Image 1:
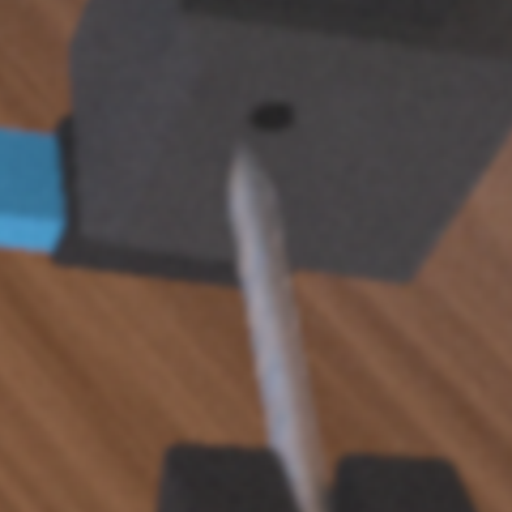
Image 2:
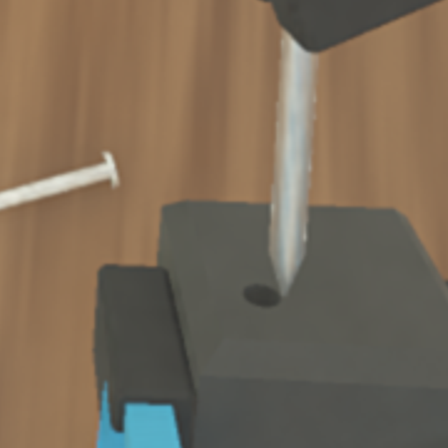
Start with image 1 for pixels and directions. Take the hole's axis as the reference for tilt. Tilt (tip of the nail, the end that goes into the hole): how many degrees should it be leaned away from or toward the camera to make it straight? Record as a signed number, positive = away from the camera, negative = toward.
-3°
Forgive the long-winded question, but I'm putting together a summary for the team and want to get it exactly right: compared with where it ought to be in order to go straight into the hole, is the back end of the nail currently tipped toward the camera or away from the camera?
Toward
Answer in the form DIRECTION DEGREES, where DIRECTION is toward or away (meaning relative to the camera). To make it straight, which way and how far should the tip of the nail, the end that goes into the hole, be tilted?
toward 3
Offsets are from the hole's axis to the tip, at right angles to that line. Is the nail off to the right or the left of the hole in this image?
The left
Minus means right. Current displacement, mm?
2.5 mm
